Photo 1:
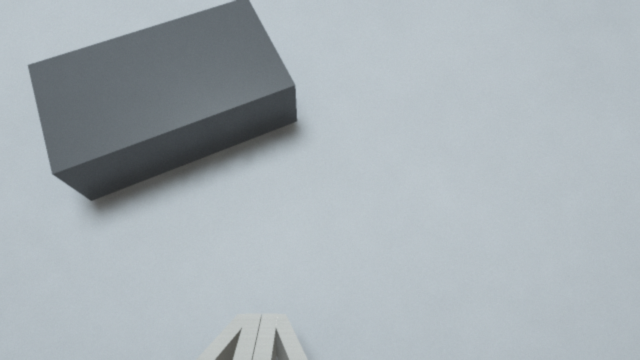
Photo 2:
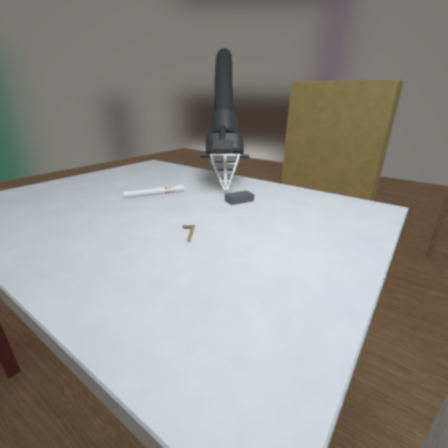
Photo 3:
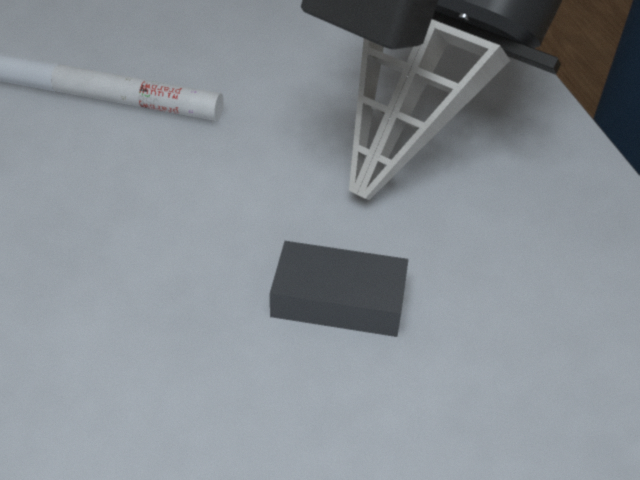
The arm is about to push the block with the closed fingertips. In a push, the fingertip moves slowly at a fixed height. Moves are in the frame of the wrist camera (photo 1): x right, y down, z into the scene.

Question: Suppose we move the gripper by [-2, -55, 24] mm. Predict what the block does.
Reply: It slides, and turns counterclockwise by about 15° (seen from above).
